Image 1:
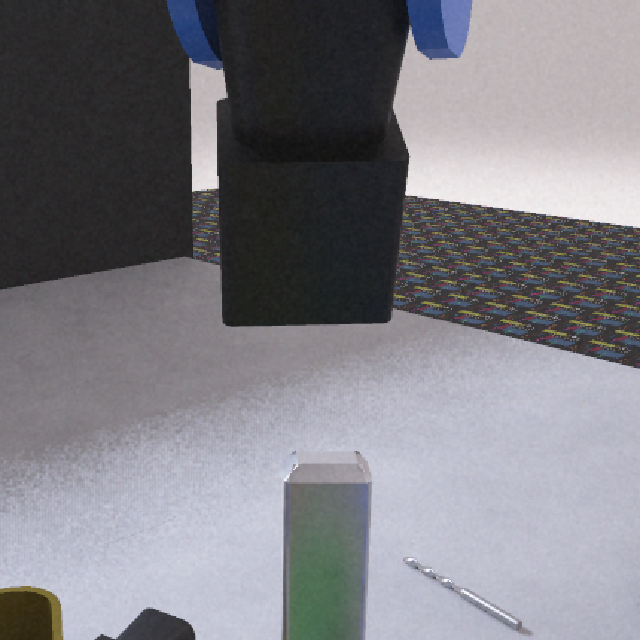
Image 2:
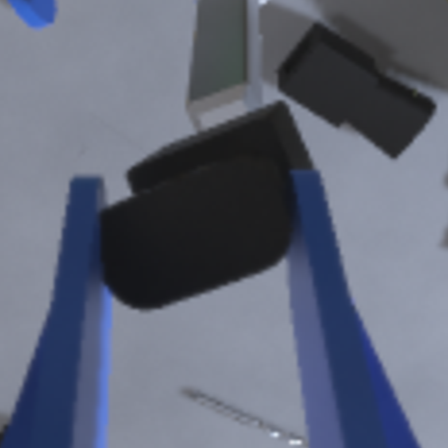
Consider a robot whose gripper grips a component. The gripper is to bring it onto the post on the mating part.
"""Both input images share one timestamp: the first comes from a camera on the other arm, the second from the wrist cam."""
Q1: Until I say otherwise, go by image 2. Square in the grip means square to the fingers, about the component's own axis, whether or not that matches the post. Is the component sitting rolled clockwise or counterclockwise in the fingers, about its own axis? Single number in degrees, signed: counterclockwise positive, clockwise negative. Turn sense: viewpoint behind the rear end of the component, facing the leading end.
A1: +21
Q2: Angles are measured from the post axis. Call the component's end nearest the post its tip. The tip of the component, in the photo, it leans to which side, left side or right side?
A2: right
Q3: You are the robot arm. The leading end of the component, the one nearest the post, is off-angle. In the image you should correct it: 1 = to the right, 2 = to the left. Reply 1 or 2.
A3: 2
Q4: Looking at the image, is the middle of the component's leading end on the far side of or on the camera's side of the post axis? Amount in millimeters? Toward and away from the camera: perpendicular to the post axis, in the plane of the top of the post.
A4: camera's side, 2.4 mm
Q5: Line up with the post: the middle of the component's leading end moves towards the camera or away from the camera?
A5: away
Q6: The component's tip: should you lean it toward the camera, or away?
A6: toward
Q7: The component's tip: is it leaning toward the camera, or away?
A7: away
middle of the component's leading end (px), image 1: (303, 287)
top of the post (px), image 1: (326, 457)
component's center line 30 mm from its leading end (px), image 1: (310, 70)
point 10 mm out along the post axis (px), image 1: (328, 392)
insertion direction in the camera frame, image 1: [-0.01, 0.95, 0.31]
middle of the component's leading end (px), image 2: (242, 173)
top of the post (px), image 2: (224, 117)
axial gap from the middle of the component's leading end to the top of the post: 25.3 mm
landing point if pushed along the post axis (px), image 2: (242, 105)
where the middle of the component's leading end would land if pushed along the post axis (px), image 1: (300, 460)
